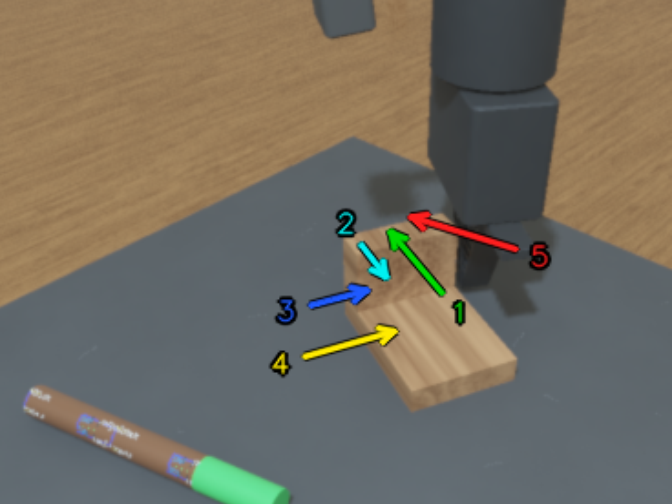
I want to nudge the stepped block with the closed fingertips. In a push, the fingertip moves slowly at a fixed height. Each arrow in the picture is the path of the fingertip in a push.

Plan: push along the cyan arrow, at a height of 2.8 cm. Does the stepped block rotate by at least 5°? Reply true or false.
true
